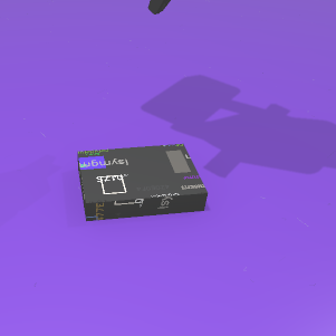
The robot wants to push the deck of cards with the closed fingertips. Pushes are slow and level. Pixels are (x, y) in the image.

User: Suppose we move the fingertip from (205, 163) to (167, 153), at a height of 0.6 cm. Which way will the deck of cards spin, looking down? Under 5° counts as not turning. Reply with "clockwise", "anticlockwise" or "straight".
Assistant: anticlockwise
